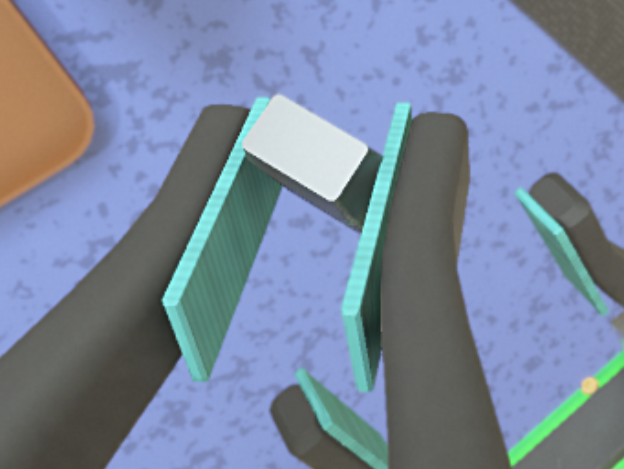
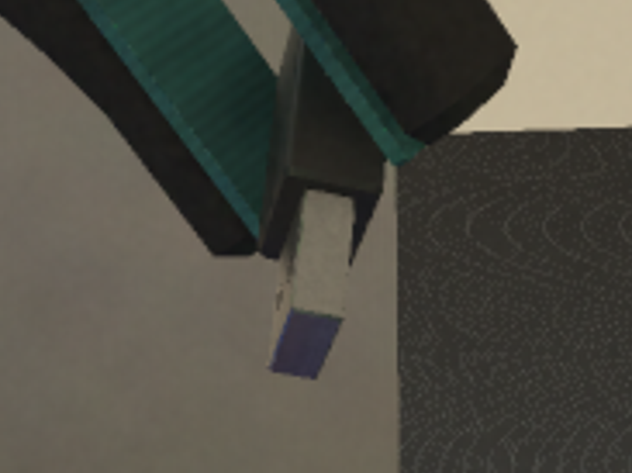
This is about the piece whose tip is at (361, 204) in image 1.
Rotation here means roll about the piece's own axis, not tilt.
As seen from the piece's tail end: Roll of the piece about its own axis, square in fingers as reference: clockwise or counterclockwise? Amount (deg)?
28° clockwise
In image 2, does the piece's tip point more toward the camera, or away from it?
Toward
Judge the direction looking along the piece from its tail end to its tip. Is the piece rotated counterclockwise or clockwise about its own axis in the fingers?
Clockwise
